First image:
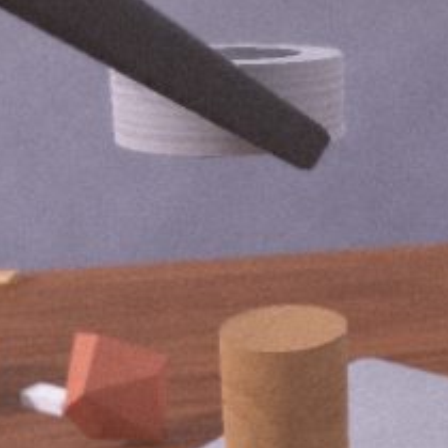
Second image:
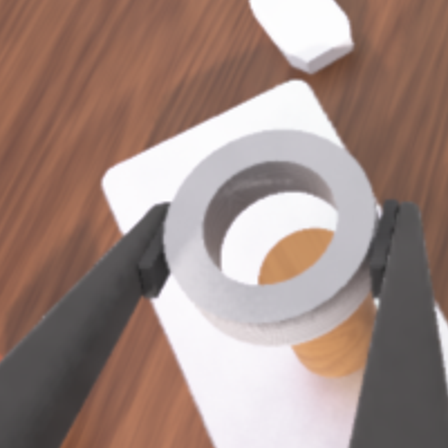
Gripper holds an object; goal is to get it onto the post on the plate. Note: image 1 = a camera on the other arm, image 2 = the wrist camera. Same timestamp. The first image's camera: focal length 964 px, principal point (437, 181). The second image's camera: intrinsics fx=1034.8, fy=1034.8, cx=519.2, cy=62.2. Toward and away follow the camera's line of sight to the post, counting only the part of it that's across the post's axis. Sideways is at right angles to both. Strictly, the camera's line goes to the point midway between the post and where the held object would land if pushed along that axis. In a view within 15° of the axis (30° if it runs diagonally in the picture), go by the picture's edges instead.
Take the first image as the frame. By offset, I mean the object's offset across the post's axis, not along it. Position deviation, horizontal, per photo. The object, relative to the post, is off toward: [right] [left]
Left
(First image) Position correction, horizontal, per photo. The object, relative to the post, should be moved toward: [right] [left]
Right
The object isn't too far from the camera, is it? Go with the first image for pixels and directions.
No, it isn't.
